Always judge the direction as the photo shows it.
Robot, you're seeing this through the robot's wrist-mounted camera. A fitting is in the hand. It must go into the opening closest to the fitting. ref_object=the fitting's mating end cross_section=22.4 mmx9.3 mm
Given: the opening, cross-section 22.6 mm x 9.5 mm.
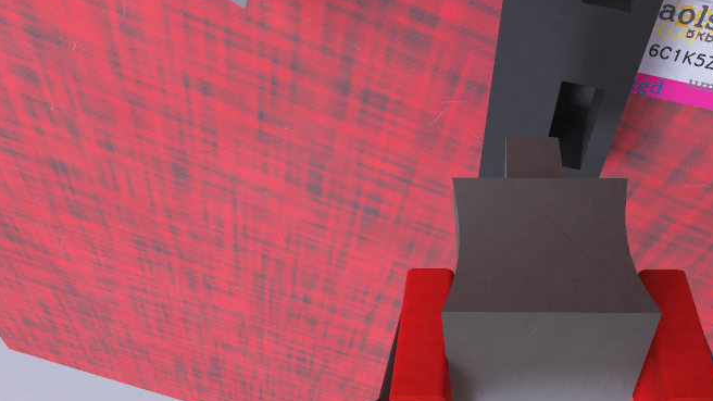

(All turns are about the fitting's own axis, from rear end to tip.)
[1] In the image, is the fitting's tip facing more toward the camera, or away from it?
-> away
